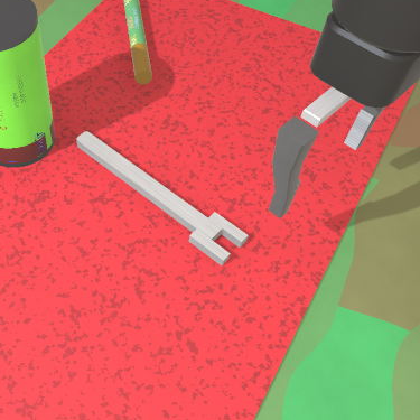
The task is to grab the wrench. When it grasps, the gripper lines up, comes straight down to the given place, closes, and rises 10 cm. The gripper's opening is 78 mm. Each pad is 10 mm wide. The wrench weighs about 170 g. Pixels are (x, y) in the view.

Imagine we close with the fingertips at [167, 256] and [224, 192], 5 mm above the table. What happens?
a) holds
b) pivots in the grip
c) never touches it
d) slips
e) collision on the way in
a
